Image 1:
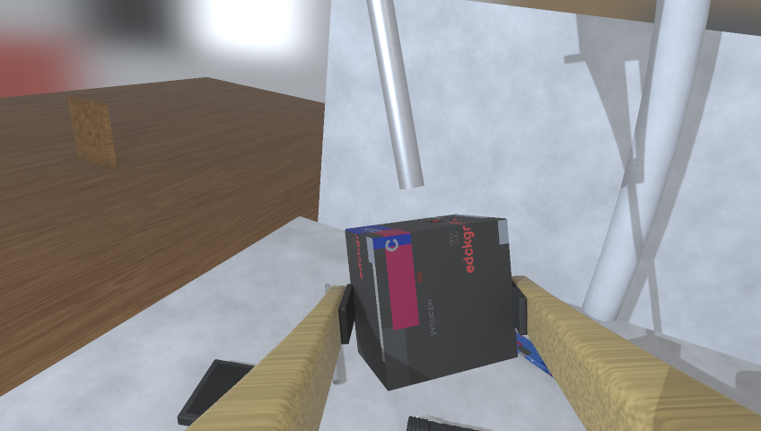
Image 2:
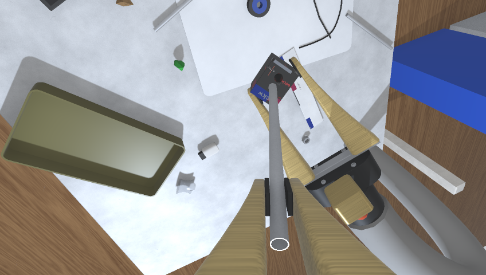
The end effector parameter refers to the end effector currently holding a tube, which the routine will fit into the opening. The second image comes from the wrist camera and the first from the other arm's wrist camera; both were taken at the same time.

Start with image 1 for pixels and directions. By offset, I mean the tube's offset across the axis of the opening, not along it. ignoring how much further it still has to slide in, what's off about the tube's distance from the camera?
it's too close
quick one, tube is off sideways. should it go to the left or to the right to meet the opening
to the right
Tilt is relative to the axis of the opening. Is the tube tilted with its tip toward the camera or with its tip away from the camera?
It's tilted 4° with its tip away from the camera.
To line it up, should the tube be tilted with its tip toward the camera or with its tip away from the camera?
Tilt it 4° with its tip toward the camera.
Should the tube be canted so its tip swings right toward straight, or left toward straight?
Left
